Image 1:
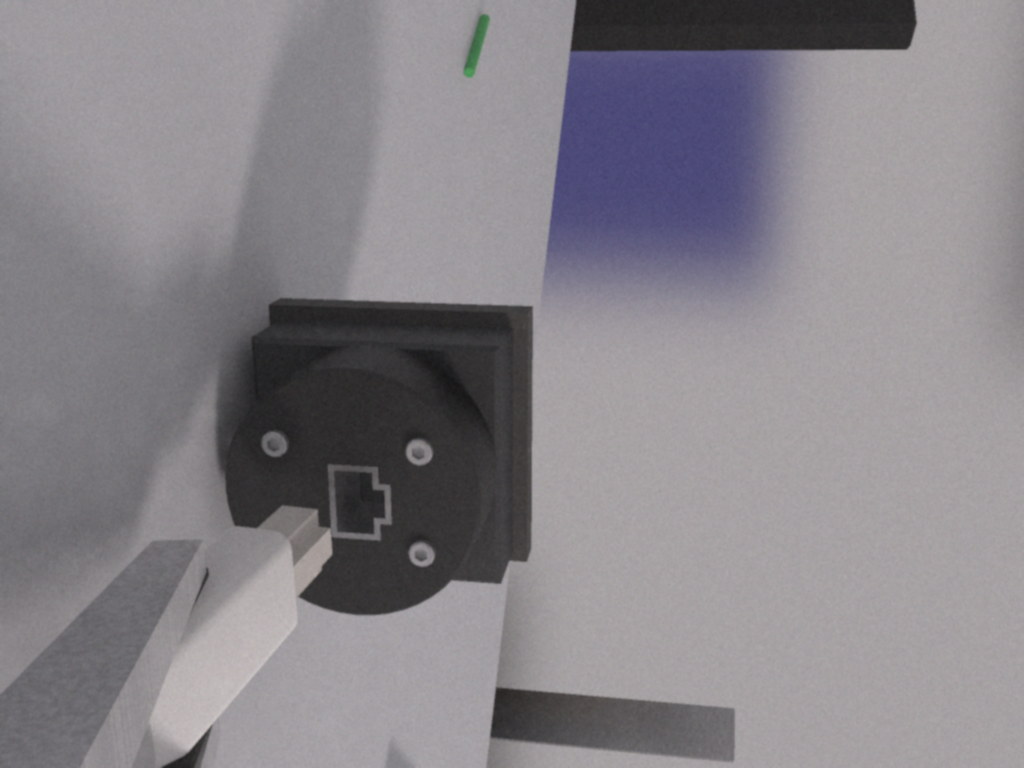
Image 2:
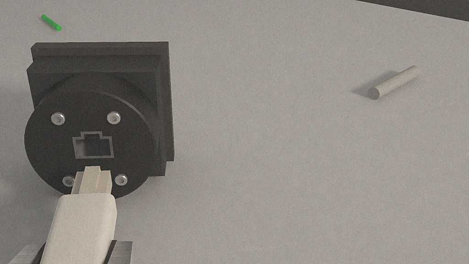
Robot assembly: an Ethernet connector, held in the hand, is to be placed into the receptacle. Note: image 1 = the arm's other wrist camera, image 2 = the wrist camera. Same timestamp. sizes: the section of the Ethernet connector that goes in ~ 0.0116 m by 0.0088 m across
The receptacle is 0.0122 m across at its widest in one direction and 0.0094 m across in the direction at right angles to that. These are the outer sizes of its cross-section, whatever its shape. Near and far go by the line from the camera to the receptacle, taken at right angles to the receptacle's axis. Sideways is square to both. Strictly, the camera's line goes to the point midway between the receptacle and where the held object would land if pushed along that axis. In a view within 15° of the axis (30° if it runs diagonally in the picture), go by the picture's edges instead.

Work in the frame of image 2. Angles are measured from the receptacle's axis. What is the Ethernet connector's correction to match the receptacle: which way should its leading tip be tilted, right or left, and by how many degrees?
Right, 4 degrees
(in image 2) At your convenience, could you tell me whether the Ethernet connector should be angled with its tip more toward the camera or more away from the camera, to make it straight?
Away
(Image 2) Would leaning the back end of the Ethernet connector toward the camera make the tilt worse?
No
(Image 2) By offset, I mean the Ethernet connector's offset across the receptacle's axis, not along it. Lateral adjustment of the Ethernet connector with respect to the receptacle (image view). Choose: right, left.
Left
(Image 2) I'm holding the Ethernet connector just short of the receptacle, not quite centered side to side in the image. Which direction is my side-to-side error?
Rightward.
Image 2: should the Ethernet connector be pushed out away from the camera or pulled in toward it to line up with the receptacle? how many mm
pulled in toward the camera, 4.5 mm
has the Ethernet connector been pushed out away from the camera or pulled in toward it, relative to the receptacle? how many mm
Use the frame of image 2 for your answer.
pushed out away from the camera, 4.5 mm
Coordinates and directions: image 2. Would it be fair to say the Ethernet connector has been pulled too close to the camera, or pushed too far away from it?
pushed
